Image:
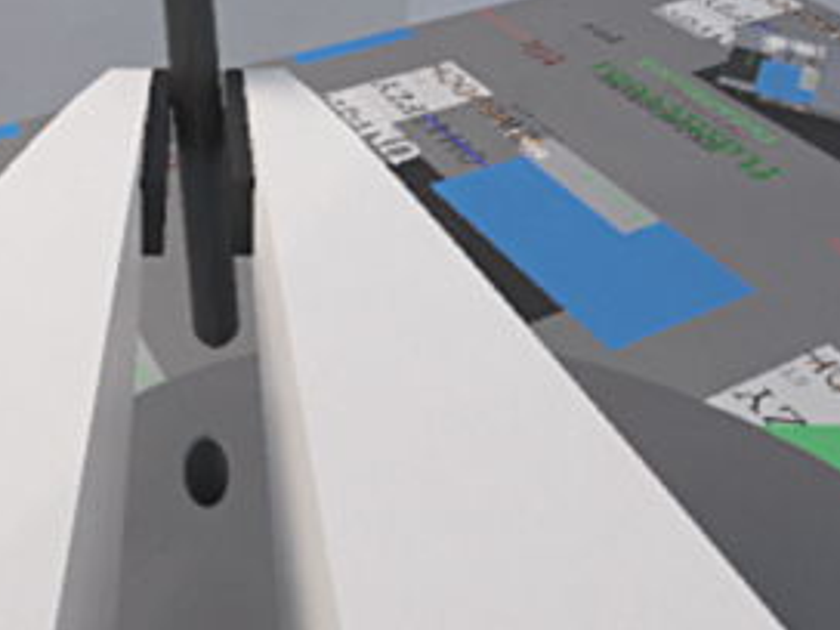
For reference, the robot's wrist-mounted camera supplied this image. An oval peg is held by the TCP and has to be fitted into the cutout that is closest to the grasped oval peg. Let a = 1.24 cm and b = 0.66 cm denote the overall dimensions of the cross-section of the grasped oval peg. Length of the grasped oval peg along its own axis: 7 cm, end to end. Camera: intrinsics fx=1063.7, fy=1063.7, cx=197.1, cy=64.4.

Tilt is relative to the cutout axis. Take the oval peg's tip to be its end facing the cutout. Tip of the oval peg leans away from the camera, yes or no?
No

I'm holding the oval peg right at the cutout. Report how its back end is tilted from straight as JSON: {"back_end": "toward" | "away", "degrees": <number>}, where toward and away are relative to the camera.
{"back_end": "away", "degrees": 16.2}

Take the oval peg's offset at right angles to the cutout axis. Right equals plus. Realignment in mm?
-1.1 mm

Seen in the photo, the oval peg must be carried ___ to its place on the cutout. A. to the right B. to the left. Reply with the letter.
B

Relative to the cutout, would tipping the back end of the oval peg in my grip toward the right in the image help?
Yes

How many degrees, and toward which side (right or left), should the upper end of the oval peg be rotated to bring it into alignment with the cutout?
5.0° to the right

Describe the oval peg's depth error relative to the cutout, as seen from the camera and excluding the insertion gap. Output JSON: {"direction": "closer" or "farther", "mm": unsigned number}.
{"direction": "closer", "mm": 4.9}

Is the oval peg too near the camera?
Yes

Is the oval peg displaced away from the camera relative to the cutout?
No
